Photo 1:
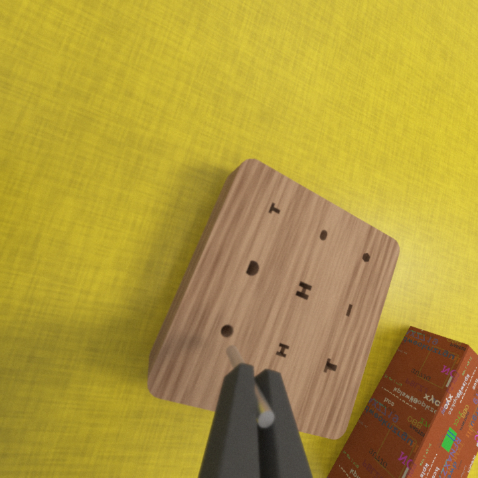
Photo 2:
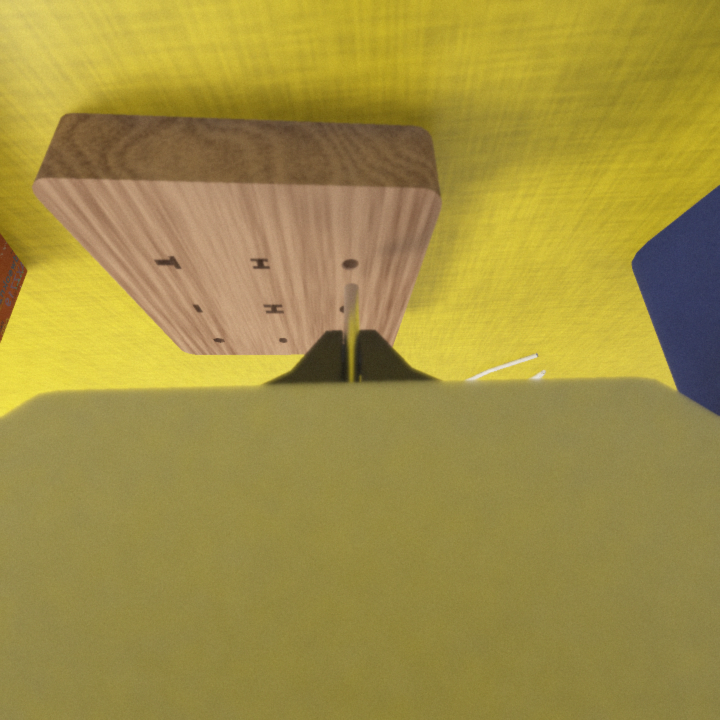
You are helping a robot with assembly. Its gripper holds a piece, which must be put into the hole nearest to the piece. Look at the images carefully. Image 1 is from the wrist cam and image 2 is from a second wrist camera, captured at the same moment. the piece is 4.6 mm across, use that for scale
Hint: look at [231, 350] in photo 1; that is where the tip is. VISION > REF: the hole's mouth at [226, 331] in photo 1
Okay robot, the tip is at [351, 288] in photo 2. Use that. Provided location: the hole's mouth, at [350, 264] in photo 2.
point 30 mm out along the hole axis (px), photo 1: [251, 362]
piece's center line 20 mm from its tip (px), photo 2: [351, 342]
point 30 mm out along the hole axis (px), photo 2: [352, 346]
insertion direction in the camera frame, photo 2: [-0.03, -0.92, 0.39]
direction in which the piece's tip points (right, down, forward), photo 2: [-0.01, -0.87, 0.49]
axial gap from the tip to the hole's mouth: 12 mm
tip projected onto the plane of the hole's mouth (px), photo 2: [350, 257]
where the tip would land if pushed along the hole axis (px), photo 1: [223, 340]

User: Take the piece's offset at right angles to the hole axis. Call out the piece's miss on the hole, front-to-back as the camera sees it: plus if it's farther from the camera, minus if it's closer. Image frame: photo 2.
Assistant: -4 mm

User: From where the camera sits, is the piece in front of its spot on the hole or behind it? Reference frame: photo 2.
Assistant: in front

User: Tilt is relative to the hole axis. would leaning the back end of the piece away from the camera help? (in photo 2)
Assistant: yes

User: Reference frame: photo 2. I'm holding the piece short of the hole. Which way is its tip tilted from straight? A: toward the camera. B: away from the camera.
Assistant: B

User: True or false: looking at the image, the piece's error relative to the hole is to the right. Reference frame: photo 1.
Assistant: False

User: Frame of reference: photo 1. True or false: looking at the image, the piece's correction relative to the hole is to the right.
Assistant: True
